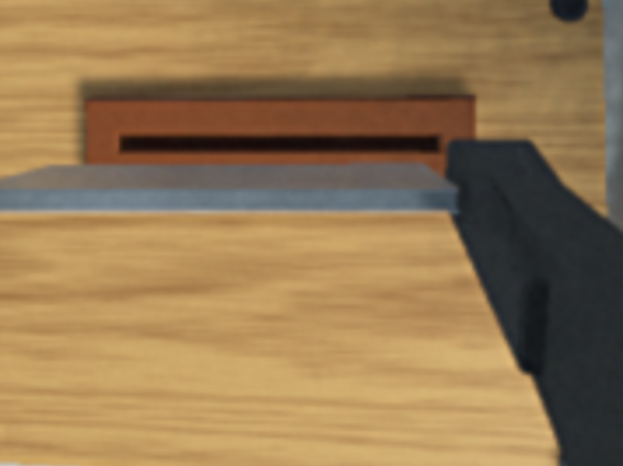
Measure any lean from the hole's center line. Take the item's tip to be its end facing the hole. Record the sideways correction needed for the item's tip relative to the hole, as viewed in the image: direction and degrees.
Right, 5°
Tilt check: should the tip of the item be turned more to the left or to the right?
right
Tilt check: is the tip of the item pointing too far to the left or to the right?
left
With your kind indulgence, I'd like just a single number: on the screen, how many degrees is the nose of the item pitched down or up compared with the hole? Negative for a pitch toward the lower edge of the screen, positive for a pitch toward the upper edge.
-6°
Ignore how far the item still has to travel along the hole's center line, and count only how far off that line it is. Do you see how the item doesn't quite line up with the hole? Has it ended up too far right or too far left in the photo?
It's ended up too far left.
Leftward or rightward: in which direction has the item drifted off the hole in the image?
Leftward
